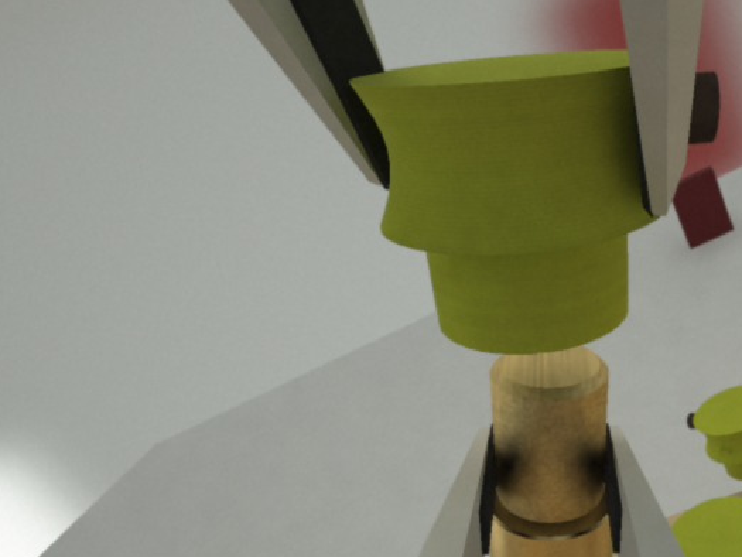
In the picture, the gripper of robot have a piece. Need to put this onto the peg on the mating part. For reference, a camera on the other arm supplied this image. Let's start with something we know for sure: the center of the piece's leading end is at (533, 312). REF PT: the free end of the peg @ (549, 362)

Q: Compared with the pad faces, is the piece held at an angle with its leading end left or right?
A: Right
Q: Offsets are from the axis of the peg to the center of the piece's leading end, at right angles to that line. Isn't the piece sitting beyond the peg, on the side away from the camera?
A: No
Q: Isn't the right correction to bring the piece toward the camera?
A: No
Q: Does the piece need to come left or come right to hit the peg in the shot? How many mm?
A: Right, 2.8 mm
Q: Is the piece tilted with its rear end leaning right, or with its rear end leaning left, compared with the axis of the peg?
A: Left
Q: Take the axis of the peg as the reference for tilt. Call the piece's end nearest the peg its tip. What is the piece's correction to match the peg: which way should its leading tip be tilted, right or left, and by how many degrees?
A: Left, 4 degrees
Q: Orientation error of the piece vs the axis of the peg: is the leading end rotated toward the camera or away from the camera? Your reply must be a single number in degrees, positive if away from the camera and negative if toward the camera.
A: -1
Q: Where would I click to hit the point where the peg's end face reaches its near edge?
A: (550, 387)
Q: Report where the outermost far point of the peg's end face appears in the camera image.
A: (548, 340)
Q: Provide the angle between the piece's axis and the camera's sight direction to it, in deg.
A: 67 degrees
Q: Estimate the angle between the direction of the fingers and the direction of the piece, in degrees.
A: 27 degrees
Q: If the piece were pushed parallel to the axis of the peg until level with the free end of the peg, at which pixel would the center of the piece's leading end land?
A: (535, 377)
